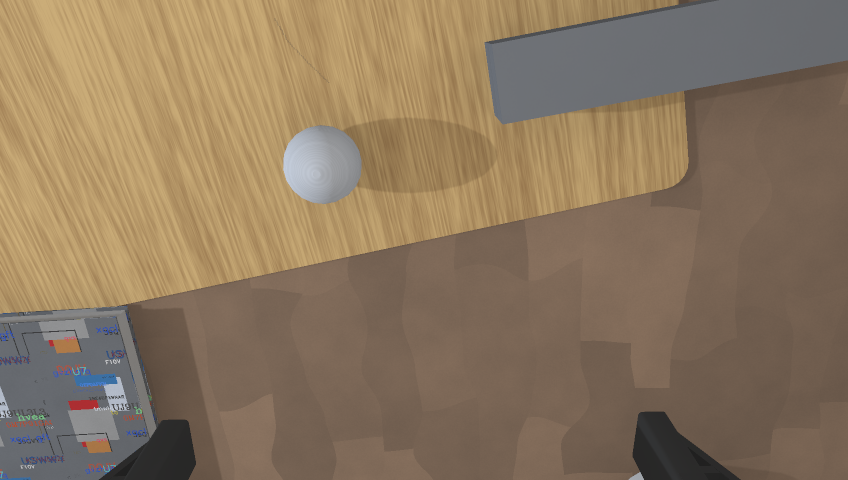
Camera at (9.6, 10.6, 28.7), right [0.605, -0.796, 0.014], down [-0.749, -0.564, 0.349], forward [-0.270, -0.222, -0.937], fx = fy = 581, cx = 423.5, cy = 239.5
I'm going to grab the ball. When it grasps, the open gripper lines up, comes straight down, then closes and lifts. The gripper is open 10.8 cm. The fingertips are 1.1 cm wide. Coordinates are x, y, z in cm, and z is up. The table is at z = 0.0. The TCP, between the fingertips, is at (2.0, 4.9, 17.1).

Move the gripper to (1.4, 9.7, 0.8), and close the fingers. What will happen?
It's held firmly, and lifts cleanly.

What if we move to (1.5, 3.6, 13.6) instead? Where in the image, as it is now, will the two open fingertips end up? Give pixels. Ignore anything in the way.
(262, 394) and (613, 388)

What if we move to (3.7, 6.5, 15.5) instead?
(194, 323) and (615, 317)

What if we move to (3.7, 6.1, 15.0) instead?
(211, 325) and (618, 319)

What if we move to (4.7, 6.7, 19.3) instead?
(138, 377) and (709, 368)

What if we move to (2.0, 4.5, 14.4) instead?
(238, 386) and (612, 380)

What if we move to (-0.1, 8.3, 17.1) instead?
(25, 427) and (474, 420)
